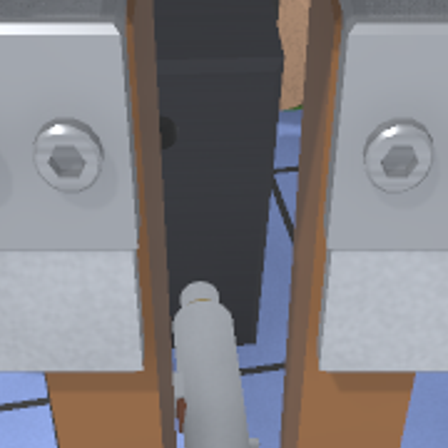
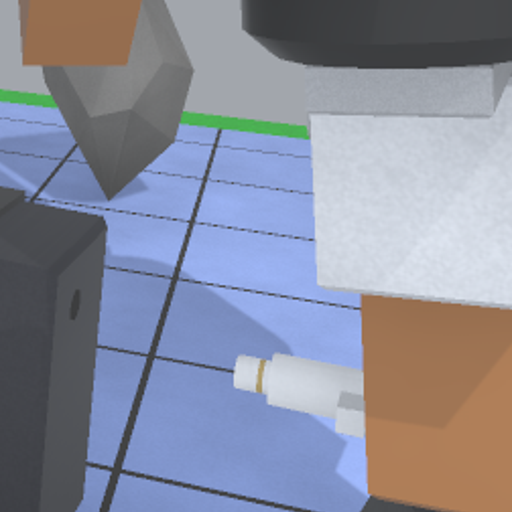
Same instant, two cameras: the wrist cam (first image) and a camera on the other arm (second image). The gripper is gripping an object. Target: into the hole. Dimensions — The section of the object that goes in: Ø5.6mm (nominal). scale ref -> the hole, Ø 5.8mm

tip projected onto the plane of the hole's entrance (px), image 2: (78, 333)
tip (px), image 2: (236, 370)
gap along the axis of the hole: 28.0 mm
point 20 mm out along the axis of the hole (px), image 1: (169, 221)
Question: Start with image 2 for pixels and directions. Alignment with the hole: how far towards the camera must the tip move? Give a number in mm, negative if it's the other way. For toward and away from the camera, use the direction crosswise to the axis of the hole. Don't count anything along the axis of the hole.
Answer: 6.2
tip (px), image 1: (199, 296)
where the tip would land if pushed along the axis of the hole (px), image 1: (183, 171)
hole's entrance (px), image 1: (159, 133)
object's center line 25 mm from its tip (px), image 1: (214, 426)
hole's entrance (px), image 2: (75, 304)
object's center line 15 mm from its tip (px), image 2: (329, 390)
